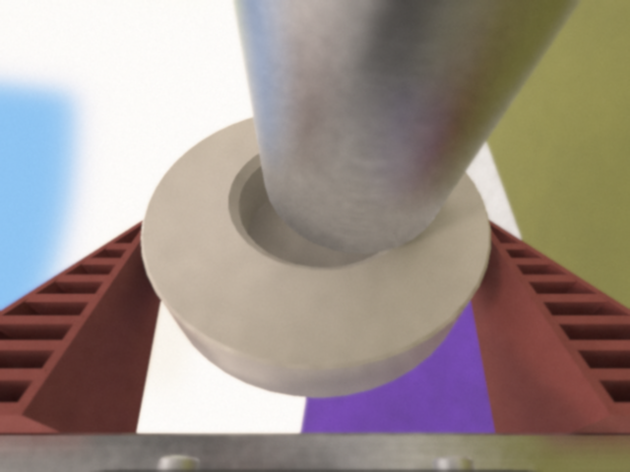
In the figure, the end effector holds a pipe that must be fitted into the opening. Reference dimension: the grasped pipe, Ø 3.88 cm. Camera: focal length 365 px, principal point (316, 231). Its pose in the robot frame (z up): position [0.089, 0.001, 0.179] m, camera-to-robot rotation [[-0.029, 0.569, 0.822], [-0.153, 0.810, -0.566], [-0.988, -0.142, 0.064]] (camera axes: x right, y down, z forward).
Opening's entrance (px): (322, 192)
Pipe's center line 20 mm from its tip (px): (369, 99)
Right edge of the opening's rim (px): (407, 196)
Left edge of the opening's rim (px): (239, 187)
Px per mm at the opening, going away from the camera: 3.0
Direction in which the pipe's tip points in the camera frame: [-0.03, 0.44, 0.90]
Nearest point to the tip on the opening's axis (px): (322, 169)
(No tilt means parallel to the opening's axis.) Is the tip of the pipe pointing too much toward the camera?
No
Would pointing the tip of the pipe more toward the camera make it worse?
No
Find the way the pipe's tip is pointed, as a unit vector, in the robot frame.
[0.99, -0.15, 0.02]
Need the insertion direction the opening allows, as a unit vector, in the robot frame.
[1.00, 0.08, -0.04]
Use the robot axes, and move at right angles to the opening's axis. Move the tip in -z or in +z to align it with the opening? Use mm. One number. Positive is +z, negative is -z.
6.8
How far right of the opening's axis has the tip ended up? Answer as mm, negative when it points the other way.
6.8
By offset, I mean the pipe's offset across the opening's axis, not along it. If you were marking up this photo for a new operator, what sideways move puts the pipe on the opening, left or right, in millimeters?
Left, 6.8 mm
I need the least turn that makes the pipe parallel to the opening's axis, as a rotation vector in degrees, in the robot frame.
[0, 4, 13]
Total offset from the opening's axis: 6.8 mm
